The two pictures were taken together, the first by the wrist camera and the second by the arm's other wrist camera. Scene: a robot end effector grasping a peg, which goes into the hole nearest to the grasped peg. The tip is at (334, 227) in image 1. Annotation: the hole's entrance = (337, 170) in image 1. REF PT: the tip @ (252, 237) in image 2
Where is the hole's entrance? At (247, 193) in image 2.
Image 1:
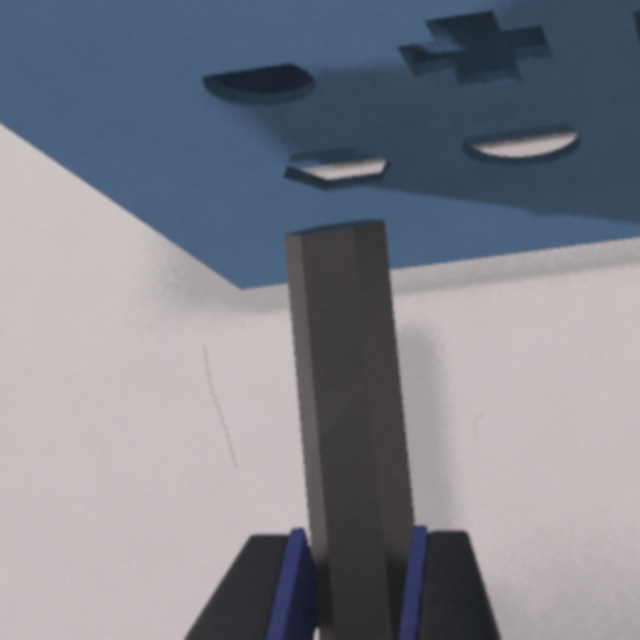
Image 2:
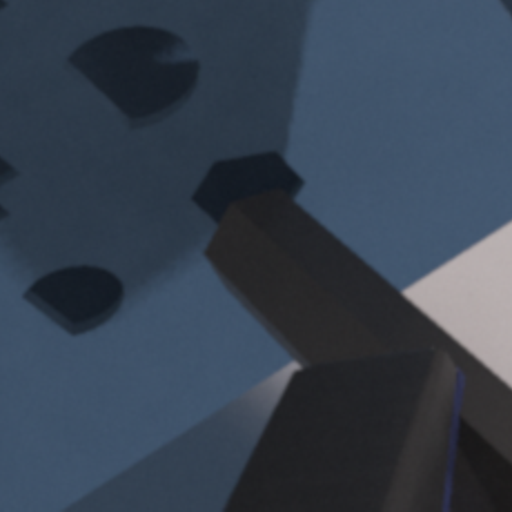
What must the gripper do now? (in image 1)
Tilt the peg's back end 9° left and 25° closer to the camera, pivoting on its tip. Twist it 10° counterclockwise, as seen from its back end. Then slide it straight in.
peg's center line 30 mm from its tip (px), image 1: (361, 519)
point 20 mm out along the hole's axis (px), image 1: (324, 355)
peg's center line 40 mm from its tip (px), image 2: (473, 446)
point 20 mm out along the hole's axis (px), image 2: (258, 346)
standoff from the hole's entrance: 6.5 mm
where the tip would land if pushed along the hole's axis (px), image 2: (249, 192)
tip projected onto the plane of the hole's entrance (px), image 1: (338, 171)
